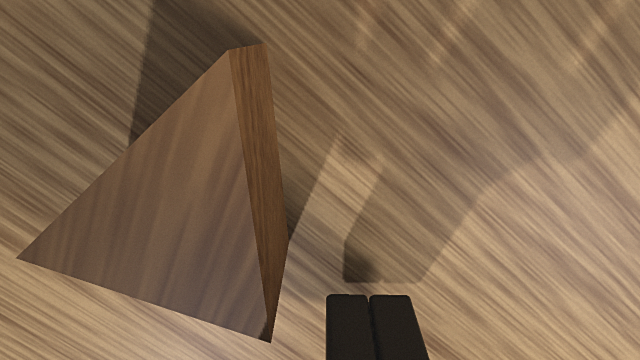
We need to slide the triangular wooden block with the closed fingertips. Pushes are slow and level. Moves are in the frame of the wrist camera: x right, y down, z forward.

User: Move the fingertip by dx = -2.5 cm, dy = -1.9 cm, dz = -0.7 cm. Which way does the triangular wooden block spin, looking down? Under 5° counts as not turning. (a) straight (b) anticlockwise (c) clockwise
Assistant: c
